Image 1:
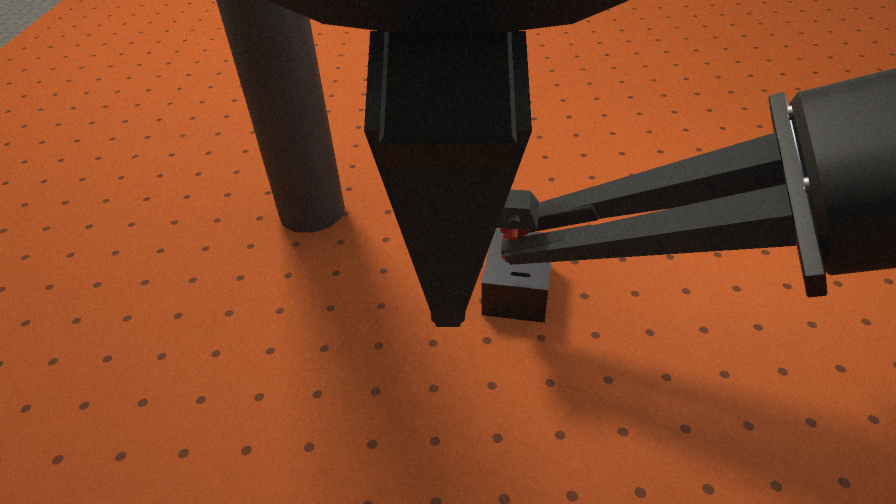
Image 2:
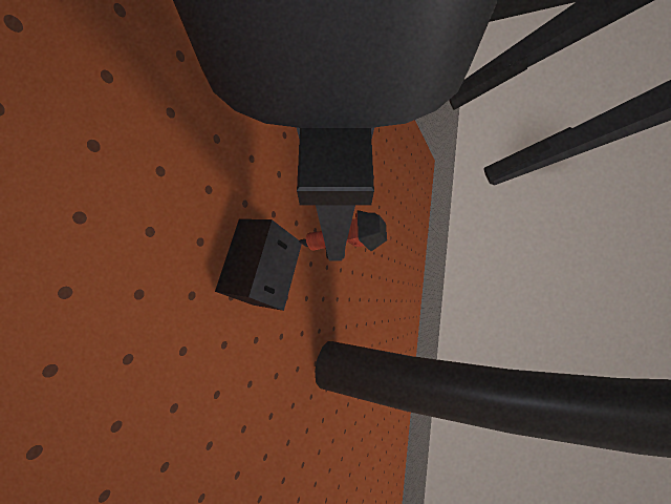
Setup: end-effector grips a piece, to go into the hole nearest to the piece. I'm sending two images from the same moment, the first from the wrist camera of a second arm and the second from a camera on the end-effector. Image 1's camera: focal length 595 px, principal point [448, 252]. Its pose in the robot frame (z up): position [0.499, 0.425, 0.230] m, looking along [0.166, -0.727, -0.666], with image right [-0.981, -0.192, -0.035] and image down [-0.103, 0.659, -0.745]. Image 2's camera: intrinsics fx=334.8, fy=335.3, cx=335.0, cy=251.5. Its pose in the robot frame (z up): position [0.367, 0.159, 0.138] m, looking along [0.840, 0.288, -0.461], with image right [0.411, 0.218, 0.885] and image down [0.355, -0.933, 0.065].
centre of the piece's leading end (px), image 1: [513, 261]
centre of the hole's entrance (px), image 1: [520, 274]
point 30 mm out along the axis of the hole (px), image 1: [523, 227]
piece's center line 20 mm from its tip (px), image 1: [514, 236]
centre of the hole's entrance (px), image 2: [282, 244]
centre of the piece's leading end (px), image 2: [302, 243]
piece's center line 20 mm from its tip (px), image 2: [335, 237]
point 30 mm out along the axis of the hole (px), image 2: [328, 247]
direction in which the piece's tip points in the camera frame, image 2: [-0.91, 0.16, 0.39]
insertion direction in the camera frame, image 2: [-0.89, -0.06, 0.46]
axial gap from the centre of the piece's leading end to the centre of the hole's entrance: 10.9 mm
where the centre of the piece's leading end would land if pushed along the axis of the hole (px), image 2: [286, 242]
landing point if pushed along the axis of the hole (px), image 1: [512, 277]

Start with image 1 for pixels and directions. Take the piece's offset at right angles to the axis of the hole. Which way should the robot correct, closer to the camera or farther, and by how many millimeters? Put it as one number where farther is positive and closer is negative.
+2.6 mm

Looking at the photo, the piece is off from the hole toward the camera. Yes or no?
Yes

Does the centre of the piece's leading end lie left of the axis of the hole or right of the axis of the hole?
left

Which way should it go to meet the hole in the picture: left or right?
Right

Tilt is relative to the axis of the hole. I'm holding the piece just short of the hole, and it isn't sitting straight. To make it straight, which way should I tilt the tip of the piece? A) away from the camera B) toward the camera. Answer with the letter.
B

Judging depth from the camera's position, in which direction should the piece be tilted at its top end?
Away from the camera's position

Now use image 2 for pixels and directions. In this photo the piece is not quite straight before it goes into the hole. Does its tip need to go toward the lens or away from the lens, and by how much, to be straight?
Away from the lens, 4°

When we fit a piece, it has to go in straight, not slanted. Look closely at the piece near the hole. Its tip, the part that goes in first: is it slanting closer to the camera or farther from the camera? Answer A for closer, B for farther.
A
